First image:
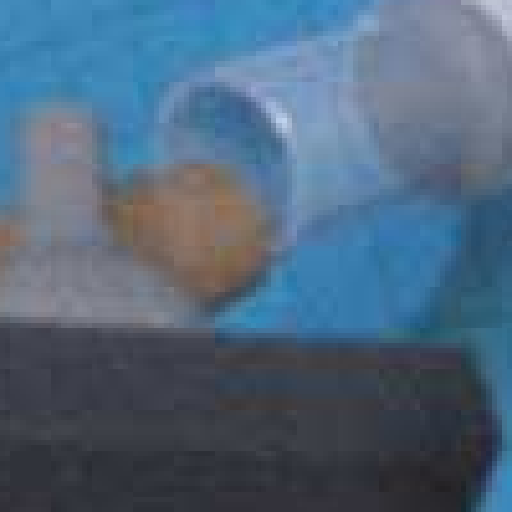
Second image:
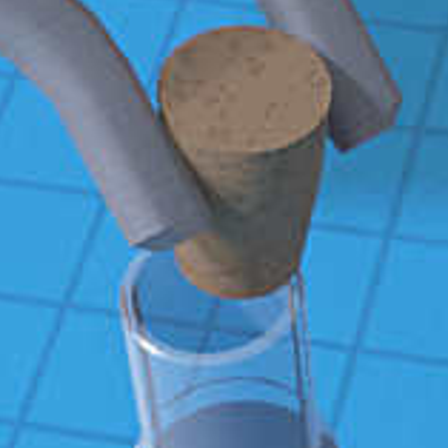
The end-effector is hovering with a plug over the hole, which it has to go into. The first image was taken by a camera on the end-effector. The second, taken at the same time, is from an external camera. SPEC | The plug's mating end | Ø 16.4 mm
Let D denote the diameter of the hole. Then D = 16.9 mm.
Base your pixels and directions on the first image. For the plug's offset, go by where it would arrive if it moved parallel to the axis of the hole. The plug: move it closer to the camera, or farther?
Closer
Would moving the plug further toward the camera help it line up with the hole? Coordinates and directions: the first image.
Yes
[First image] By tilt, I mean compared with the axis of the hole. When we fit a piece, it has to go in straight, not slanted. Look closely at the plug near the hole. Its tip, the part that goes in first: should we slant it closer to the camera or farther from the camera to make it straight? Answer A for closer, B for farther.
B
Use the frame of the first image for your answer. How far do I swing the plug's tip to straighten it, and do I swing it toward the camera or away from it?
6°, away from the camera
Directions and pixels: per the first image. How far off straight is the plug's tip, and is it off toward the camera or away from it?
6°, toward the camera
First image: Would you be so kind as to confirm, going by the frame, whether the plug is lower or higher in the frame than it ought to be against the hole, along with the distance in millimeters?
Lower, 5.1 mm
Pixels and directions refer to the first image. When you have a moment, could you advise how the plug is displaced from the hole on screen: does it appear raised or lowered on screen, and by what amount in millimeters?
Lowered, 5.1 mm
